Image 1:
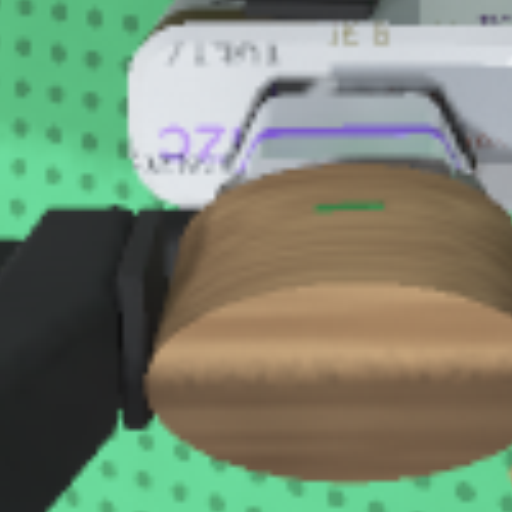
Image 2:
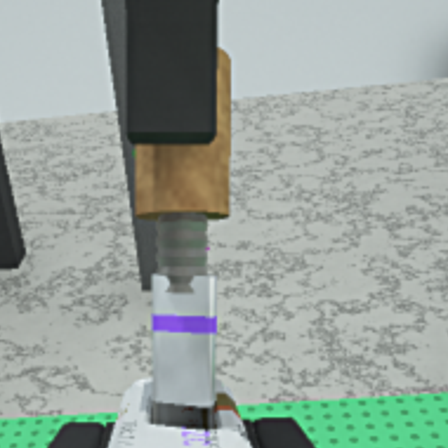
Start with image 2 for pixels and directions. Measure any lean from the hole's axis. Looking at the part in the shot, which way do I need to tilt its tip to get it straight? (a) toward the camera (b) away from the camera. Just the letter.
b
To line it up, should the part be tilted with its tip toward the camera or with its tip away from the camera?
Tilt it 3° with its tip away from the camera.
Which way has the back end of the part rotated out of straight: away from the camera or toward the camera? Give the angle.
Away from the camera, 3°
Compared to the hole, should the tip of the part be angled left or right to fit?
Right.
